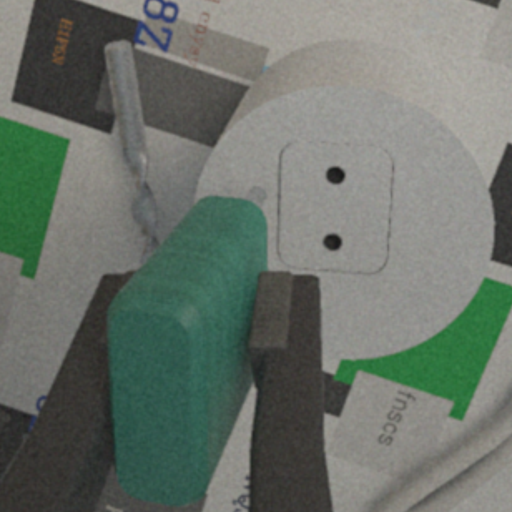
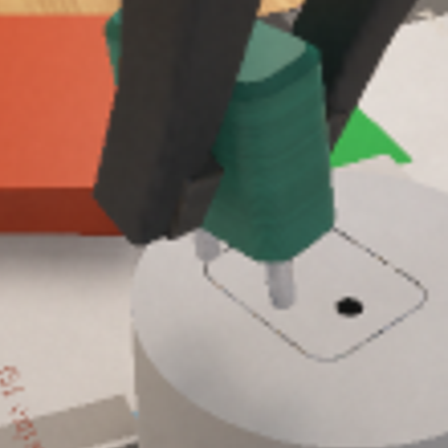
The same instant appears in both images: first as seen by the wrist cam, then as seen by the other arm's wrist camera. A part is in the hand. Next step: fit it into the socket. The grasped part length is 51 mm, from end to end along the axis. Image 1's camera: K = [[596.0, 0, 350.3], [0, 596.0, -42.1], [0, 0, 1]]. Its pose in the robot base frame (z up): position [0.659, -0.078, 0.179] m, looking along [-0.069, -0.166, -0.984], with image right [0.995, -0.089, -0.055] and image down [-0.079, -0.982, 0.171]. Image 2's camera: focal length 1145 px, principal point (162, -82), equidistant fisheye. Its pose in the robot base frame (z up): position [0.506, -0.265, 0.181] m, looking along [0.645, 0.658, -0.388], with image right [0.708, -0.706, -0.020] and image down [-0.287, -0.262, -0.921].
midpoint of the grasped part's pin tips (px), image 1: (259, 230)
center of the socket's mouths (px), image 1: (334, 209)
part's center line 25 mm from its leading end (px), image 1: (217, 299)
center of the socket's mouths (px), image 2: (313, 282)
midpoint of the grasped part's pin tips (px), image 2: (245, 278)
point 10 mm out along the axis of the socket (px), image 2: (316, 241)
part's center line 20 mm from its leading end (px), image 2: (231, 190)
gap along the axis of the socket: 11 mm
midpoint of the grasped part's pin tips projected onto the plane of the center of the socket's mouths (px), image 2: (243, 323)
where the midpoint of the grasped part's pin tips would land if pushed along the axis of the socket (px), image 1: (267, 204)
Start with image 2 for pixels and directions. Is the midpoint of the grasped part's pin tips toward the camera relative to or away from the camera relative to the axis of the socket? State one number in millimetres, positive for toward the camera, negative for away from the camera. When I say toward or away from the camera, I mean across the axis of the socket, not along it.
12
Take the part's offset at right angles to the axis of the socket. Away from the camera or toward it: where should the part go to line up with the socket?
Away from it
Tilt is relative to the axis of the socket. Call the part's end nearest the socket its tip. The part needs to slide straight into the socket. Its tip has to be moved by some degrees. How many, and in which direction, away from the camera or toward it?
3 degrees, toward the camera.
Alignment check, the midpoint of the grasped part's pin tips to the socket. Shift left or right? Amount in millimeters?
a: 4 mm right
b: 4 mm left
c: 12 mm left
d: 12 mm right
d
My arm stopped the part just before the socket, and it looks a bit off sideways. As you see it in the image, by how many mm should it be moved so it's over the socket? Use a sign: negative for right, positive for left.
-12 mm
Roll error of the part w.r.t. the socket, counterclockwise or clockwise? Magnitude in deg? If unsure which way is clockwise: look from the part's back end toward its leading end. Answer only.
3° counterclockwise
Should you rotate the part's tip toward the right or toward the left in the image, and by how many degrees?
Toward the left, 8°
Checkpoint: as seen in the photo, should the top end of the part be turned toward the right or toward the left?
right
